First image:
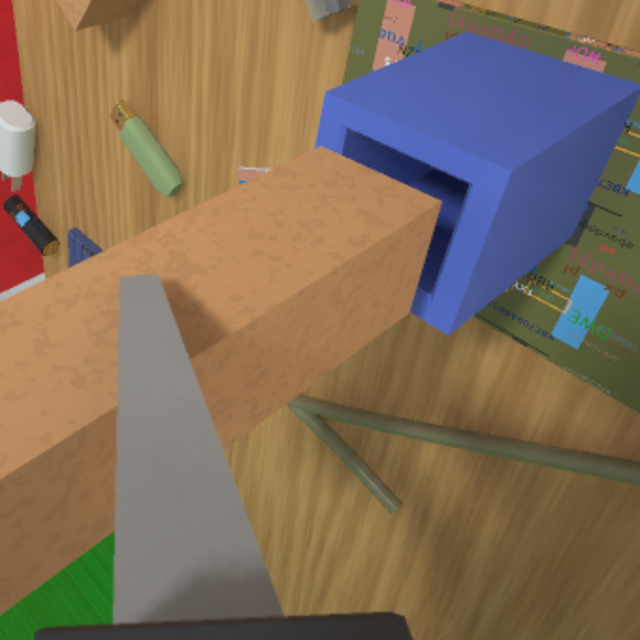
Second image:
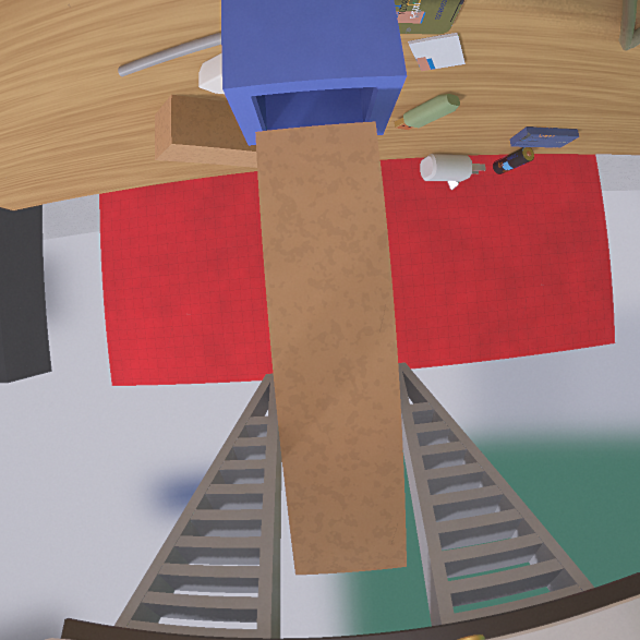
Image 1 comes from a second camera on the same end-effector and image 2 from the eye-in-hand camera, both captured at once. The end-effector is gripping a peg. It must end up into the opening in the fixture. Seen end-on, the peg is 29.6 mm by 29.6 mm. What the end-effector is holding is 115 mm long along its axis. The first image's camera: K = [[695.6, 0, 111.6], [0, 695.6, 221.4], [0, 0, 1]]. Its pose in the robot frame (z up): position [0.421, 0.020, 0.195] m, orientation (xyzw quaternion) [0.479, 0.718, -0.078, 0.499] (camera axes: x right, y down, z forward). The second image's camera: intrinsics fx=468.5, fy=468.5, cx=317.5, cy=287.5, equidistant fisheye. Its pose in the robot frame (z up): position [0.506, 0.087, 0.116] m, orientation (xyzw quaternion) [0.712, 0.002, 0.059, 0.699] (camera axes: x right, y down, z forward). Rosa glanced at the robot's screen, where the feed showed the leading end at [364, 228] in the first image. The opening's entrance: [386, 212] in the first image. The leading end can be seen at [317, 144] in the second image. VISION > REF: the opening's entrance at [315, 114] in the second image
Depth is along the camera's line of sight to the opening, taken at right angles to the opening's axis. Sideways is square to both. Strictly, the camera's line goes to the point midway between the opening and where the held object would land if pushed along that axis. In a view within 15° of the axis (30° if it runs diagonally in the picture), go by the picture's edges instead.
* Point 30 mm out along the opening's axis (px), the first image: [300, 264]
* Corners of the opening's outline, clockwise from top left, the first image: [344, 130], [466, 186], [428, 296], [322, 234]
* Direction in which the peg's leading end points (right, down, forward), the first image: [0.79, -0.37, 0.49]
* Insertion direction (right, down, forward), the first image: [0.79, -0.37, 0.49]
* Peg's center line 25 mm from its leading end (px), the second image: [324, 233]
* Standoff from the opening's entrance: 10 mm
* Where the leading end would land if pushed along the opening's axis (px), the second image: [314, 112]
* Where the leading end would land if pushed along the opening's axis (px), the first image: [390, 213]
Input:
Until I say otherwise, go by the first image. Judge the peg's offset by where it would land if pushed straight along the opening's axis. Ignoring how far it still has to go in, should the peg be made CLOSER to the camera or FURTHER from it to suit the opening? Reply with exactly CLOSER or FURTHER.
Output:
FURTHER
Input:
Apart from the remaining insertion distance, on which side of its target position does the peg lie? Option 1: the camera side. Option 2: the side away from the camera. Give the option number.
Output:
1
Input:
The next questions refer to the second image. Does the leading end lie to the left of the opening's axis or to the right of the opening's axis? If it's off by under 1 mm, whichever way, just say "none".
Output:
none
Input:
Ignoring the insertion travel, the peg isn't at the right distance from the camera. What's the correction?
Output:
Move it farther from the camera.
